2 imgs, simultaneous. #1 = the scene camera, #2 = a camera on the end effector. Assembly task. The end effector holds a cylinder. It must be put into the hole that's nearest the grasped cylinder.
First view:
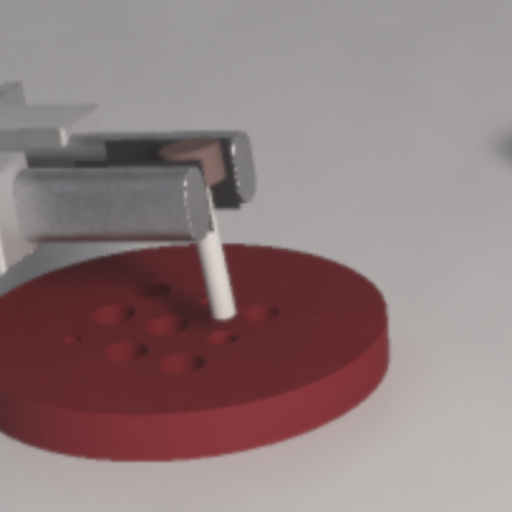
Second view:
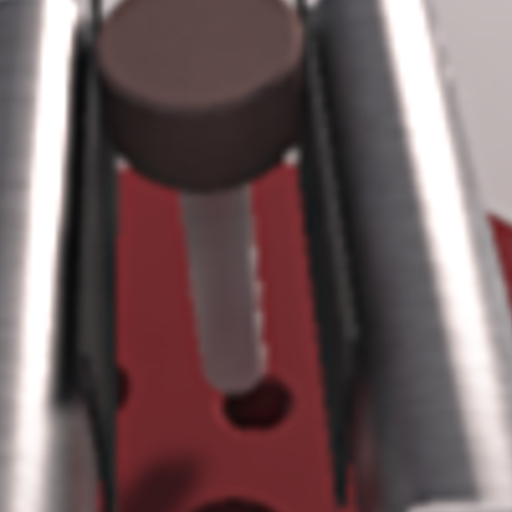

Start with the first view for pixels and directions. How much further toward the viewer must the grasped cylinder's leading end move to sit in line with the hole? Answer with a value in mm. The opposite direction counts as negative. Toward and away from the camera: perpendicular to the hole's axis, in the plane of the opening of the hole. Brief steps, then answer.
The first view: tip at (224, 316), hole at (222, 337)
The second view: tip at (233, 368), hole at (254, 402)
Let g be the gap along the axis, d the offset away from the first view's camera, and s the offset to the right in the first view
s ≈ 1.0 mm
In the first view it looks 5.6 mm out along the axis: 0.91 g + 0.4 d = 5.6
In the second view it looks -2.0 mm across the axis (right is positive): -0.87 d - 0.49 s = -2.0
Solving: g = 5.4 mm, d = 1.7 mm
So: +1.7
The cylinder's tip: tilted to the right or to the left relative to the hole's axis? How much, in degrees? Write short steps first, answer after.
Tip at (224, 316)
30 mm back along its center line: (202, 212)
If it were straight, that would be at (216, 214)
The difference has a component of 14.3 px to the left
At about 3.74 px/mm, that's 14.3 / 3.74 = 3.8 mm
Its top leans asin(3.8 / 30) = 7° that way, so its tip points to the right
So: 7 degrees right
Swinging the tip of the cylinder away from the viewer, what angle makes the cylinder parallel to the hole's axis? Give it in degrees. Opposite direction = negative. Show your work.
If it were straight, the cylinder would be seen about 67° from end-on
It's seen about 73° from end-on
Its top leans 73 - 67 = 6° away from the viewer, so its tip points toward the viewer
So: +6
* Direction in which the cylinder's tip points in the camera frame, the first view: [0.18, 0.96, 0.22]
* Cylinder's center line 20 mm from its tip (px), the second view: (221, 254)
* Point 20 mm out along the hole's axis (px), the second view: (249, 268)
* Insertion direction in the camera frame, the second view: [0.05, 0.79, 0.62]
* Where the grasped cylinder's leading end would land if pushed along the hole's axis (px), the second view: (235, 402)
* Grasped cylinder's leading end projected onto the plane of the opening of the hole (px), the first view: (225, 334)
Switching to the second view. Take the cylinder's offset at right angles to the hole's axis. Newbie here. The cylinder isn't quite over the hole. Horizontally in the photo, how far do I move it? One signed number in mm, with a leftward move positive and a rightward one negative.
-2.0 mm
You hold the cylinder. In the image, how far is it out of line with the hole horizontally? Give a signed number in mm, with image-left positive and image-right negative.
+2.0 mm
